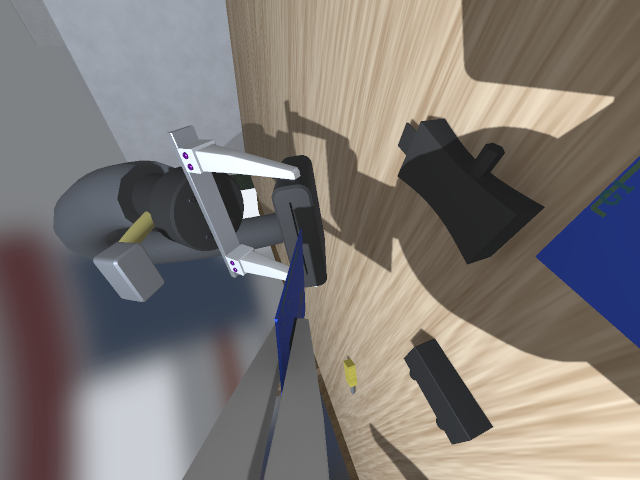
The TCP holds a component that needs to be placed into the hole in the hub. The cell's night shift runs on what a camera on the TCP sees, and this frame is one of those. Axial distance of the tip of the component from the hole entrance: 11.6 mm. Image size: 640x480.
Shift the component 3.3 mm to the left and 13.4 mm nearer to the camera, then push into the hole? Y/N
No. Tilt the component's back end 3 deg to the right and 15 deg further from the camera, pivoting on its tip. Twist it 7 deg anticlockwise, as seen from its back end. Then make that move, and guide it straight in.

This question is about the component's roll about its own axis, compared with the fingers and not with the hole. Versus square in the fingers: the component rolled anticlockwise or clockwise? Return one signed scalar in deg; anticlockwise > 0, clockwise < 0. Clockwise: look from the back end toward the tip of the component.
0

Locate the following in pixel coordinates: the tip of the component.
[303, 270]

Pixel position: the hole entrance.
[299, 241]

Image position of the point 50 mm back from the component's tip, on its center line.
[294, 321]

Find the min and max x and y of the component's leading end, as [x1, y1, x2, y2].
[300, 230, 305, 307]

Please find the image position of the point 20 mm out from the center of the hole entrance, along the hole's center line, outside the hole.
[297, 262]

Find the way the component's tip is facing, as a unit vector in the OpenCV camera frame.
[0.02, -0.34, 0.94]

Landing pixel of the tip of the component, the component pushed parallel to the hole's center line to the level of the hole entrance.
[303, 259]
